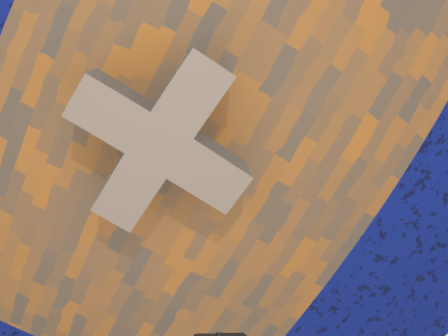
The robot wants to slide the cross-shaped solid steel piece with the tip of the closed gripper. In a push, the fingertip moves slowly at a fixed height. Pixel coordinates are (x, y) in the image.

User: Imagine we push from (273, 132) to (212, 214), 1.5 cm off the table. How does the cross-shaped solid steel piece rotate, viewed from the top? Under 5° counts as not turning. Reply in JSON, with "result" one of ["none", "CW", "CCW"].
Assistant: {"result": "CW"}
